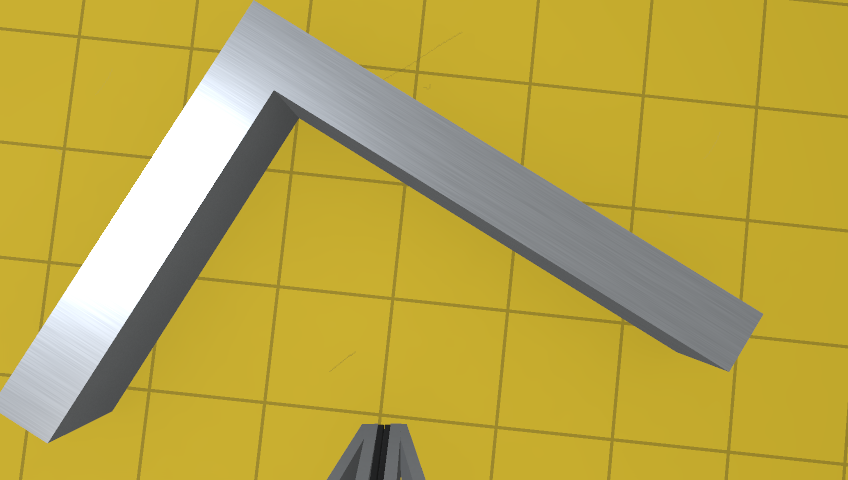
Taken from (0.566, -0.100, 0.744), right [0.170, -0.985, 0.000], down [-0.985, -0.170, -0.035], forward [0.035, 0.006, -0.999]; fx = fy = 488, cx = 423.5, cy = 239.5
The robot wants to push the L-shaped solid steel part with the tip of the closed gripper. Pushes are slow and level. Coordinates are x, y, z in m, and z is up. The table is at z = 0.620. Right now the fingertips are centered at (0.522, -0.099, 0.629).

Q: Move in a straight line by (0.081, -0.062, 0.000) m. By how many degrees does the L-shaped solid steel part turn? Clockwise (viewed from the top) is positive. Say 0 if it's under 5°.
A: -27

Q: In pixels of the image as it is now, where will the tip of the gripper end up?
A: (700, 146)

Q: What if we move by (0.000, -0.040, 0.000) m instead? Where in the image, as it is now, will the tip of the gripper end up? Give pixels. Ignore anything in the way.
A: (555, 470)

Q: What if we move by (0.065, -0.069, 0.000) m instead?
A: (720, 216)
